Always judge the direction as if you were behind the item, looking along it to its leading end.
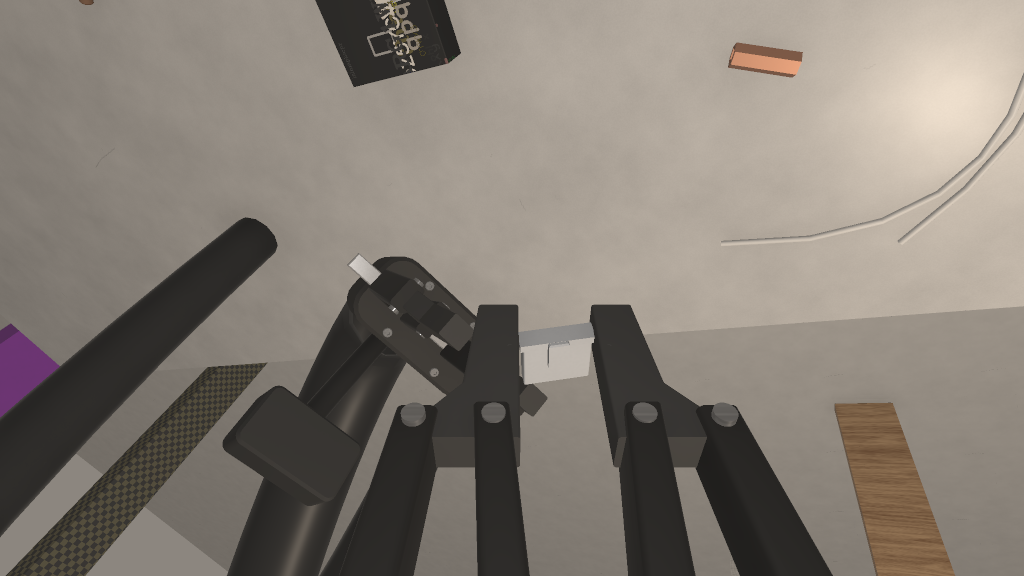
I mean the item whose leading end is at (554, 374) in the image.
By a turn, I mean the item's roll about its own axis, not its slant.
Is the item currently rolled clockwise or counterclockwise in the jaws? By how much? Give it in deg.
counterclockwise, 9°
